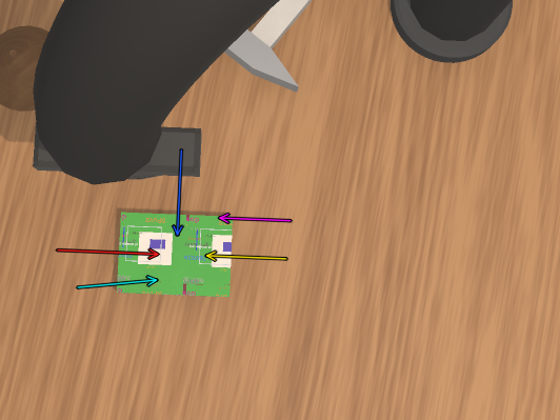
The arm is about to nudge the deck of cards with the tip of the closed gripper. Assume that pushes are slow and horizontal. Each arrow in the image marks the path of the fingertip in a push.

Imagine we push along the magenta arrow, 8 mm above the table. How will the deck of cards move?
It slides, and turns counterclockwise by about 10° (seen from above).
